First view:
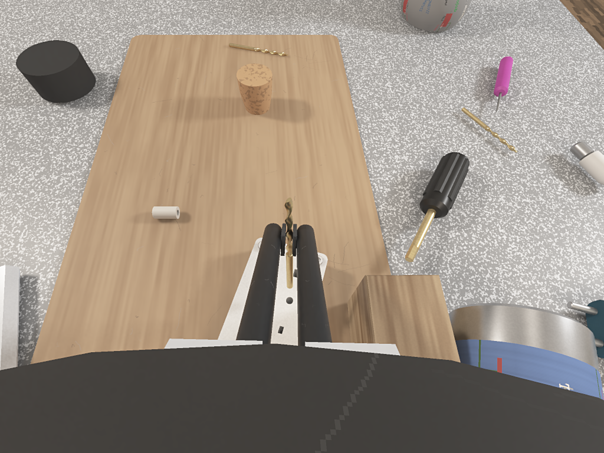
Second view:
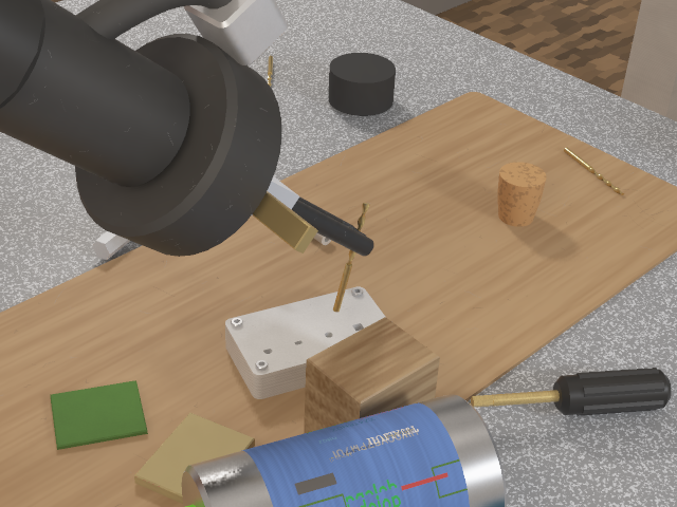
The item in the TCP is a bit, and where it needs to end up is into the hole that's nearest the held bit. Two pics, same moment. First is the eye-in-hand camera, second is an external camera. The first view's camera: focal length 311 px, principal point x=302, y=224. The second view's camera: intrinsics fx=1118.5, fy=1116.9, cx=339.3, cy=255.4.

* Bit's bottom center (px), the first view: x=289, y=286
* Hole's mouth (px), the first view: x=289, y=300
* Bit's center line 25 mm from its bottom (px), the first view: x=289, y=256
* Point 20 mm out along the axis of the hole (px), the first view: x=289, y=290
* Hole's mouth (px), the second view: x=328, y=334
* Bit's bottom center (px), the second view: x=335, y=310
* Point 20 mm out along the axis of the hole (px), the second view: x=330, y=304
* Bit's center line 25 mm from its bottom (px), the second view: x=348, y=267
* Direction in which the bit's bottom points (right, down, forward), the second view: [-0.24, 0.88, 0.40]
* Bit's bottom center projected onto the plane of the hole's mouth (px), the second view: x=334, y=331
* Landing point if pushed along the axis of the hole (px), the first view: x=289, y=293

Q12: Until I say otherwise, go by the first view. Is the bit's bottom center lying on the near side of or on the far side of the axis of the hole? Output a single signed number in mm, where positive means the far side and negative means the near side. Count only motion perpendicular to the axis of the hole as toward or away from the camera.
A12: 4

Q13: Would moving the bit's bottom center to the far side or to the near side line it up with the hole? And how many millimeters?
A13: 4 mm to the near side

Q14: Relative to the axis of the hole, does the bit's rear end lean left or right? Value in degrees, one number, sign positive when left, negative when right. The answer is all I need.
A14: 1

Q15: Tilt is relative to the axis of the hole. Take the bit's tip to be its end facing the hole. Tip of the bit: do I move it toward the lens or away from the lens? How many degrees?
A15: Away from the lens, 17°

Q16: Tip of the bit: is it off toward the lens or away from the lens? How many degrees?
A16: Toward the lens, 17°

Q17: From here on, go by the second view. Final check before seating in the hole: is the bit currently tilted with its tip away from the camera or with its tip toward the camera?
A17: It is tilted with its tip 12° toward the camera.

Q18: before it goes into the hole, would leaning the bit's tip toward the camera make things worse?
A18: yes
